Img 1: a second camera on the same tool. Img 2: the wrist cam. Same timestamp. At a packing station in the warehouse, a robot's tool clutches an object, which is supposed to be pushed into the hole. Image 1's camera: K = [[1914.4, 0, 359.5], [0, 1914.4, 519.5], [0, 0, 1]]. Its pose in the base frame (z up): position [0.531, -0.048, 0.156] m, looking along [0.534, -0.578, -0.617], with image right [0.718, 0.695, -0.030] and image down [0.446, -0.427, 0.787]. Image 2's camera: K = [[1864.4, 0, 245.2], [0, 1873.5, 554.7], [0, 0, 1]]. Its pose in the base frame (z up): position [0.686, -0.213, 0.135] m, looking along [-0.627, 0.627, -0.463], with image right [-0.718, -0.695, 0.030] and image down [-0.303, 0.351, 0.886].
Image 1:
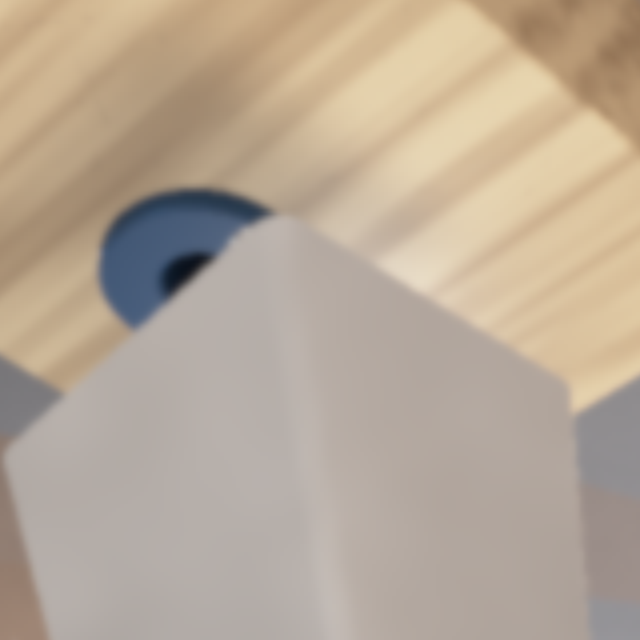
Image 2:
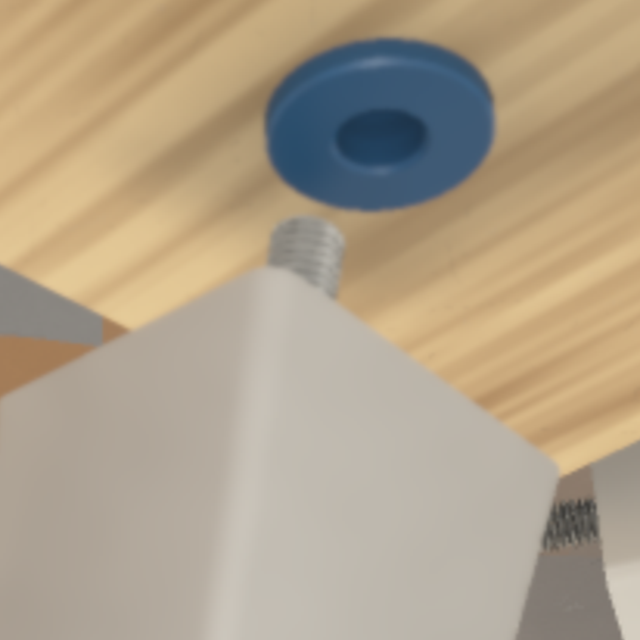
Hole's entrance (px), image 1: (202, 285)
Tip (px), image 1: (261, 249)
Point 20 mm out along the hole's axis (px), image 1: (181, 468)
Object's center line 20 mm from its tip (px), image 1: (292, 438)
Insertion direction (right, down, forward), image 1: [0.03, -0.79, 0.62]
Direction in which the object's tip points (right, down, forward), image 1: [-0.15, -0.78, 0.61]
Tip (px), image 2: (308, 237)
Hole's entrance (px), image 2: (380, 142)
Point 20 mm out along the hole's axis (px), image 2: (398, 362)
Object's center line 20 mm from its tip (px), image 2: (273, 452)
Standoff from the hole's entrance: 3 mm
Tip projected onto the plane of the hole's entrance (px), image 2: (306, 205)
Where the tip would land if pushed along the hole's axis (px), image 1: (264, 222)
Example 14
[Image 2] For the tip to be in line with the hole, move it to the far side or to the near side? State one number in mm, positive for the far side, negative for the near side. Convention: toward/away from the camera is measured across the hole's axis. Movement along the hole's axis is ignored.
-7
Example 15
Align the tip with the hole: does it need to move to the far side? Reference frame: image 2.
No
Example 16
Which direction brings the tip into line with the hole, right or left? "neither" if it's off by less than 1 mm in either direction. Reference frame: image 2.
Right
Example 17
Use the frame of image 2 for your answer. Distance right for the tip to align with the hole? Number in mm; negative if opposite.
+6
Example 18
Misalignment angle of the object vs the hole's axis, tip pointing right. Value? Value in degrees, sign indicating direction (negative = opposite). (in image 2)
+10.0
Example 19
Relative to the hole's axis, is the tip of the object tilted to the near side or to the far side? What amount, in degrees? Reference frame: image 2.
1.2° to the far side
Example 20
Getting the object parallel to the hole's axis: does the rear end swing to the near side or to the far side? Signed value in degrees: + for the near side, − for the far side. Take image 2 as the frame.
-1.2
